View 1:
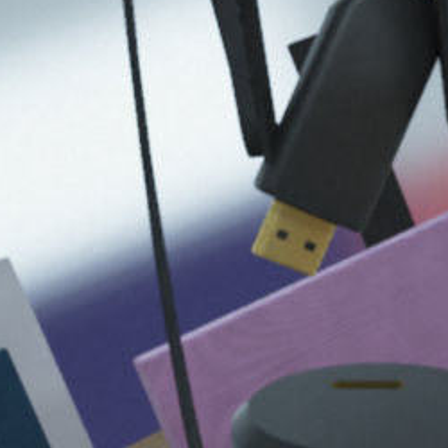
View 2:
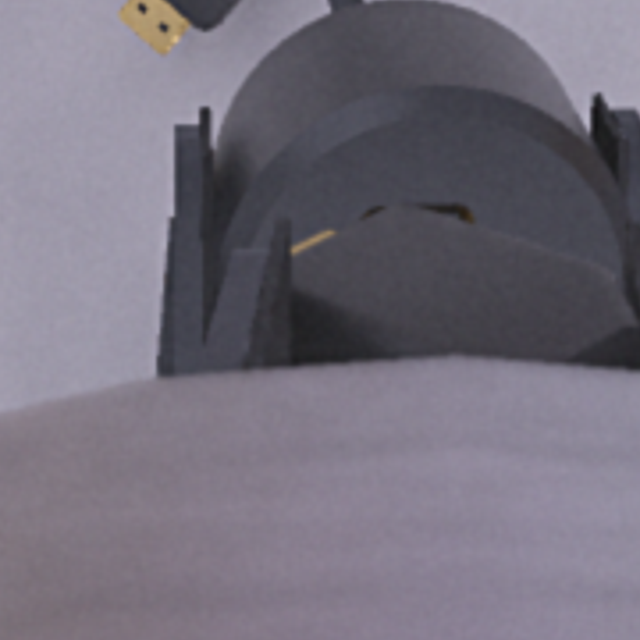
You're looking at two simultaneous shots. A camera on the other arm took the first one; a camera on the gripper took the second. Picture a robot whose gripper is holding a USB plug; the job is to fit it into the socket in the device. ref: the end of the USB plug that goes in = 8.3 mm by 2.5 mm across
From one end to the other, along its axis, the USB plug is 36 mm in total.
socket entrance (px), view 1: (367, 384)
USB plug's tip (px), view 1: (282, 264)
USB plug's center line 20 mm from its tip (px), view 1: (350, 110)
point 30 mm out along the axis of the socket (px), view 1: (367, 132)
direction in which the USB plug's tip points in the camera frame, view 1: [-0.40, 0.92, 0.01]
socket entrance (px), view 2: (417, 223)
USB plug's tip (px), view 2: (293, 265)
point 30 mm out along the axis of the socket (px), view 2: (469, 402)
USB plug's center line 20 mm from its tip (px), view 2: (440, 326)
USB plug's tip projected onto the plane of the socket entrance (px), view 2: (283, 193)
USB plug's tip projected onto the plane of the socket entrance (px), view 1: (284, 377)

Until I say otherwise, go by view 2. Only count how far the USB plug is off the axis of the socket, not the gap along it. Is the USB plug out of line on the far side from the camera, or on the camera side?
On the camera side, 5 mm.

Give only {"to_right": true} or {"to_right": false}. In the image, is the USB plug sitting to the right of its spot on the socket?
{"to_right": false}

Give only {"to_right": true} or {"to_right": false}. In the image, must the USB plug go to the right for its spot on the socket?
{"to_right": true}

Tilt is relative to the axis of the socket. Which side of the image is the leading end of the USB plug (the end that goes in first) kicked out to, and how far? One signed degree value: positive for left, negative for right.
25°

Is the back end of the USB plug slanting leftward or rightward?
It slants rightward.

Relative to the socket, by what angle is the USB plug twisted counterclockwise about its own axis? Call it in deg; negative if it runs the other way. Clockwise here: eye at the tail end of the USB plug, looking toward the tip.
15

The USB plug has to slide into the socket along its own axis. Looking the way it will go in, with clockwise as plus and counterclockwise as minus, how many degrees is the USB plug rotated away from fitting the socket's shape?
-15°

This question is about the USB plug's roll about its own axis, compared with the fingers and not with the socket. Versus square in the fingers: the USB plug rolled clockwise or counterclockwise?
counterclockwise

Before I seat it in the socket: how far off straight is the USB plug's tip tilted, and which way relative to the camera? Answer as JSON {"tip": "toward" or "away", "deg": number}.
{"tip": "away", "deg": 5}

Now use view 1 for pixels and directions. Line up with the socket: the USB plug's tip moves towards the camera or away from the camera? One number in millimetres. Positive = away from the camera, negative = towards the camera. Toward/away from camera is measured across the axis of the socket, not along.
-3
